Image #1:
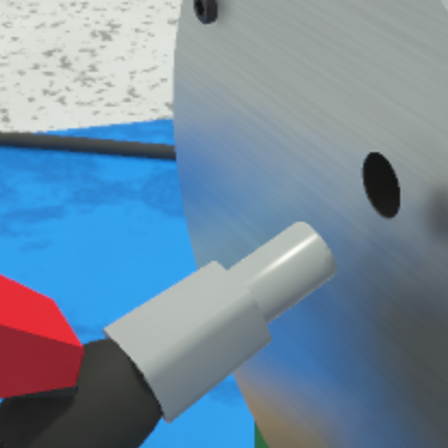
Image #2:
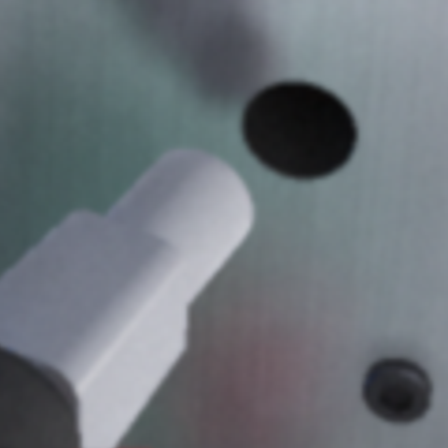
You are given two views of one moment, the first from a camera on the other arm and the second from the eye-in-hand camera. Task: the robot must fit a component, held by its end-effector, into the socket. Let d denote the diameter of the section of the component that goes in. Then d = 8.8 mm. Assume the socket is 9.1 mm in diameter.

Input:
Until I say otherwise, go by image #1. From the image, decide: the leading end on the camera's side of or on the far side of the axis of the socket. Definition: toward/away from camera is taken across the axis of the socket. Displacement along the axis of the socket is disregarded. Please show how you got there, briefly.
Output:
Image #1: leading end at (317,247), socket at (381,185)
Image #2: leading end at (202,195), socket at (299,130)
Let g be the gap along the axis, d the offset away from image #1's camera, and s the offset downward in image #1
s ≈ 5.6 mm
In image #1 it looks 10.5 mm out along the axis: 0.87 g + 0.5 d - 0.01 s = 10.5
In image #2 it looks 6.5 mm out along the axis: 0.53 g - 0.66 d + 0.54 s = 6.5
Solving: g = 10.4 mm, d = 3.1 mm
Answer: Far side
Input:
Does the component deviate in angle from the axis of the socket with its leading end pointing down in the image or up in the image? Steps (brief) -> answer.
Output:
Leading end at (317,247)
30 mm back along its center line: (130,380)
If it were straight, that would be at (106,312)
The difference has a component of 73.8 px down in the image
At about 8.11 px/mm, that's 73.8 / 8.11 = 9.1 mm
Its tail end leans asin(9.1 / 30) = 18° that way, so its leading end points up in the image
Answer: Up
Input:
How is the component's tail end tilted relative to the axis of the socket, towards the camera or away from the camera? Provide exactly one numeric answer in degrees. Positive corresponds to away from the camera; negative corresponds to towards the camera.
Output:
8
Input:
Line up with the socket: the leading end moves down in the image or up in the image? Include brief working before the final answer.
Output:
Leading end at (317,247), socket at (381,185)
Gap along the axis ≈ 10.4 mm
Pushed straight in, it lands at (382,228)
Its miss has a component of 41.1 px down in the image
Scale that way ≈ 7.32 px/mm
Offset = 41.1 / 7.32 = 5.6 mm
Answer: Up
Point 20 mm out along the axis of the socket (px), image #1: (250,222)
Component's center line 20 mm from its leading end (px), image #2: (74,340)
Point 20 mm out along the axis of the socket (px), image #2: (271,272)
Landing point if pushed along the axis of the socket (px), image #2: (220,126)
